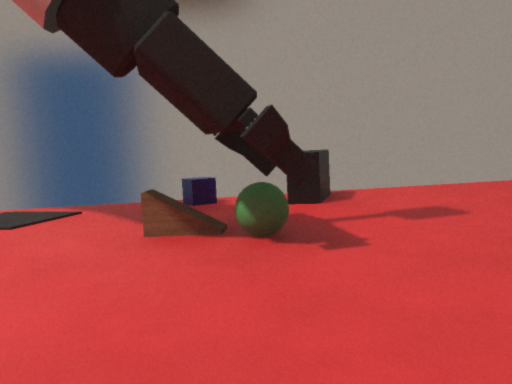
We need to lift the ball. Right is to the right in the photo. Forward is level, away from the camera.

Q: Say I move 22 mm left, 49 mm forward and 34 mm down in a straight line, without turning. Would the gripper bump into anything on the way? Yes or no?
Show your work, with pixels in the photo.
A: Path of the gripper's tip: [288, 171] to [255, 216]
Height above the table: 40 mm to 6 mm
After 35 mm, a finger hits the ball at [271, 210].
Answer: Yes
